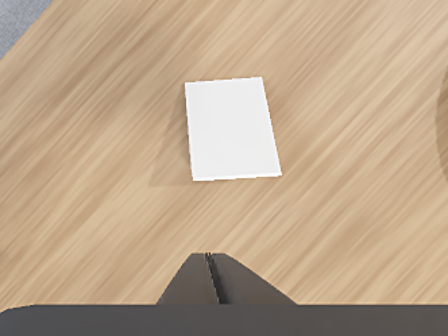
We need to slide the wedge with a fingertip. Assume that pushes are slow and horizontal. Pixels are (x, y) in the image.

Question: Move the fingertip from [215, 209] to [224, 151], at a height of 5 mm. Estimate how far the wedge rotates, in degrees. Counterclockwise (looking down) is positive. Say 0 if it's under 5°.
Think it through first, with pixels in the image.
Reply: In the image, it goes mostly up.
The center of mass is at [229, 137].
The push's line passes through the center of mass.
Pushing up, through the center of mass, slides it with almost no turn.
Answer: 0
